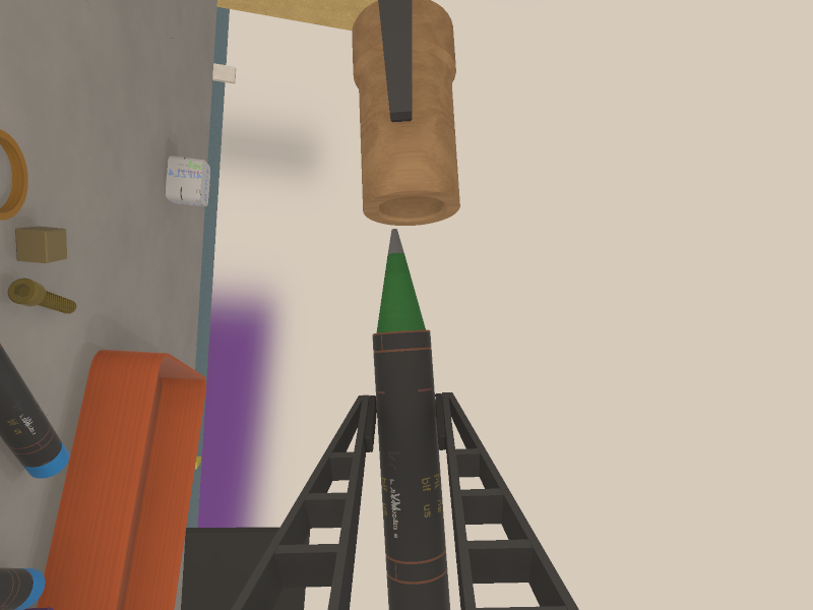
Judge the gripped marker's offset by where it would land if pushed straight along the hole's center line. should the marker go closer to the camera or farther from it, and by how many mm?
closer to the camera, 16.0 mm
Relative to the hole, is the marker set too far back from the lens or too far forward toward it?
Too far back from the lens, 16.0 mm.
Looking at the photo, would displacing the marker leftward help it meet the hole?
No
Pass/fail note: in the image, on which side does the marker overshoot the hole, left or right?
Left
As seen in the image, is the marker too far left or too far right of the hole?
Too far left
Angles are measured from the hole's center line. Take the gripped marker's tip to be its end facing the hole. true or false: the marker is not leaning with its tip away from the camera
true
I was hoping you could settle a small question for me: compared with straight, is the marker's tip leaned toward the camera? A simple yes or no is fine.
Yes
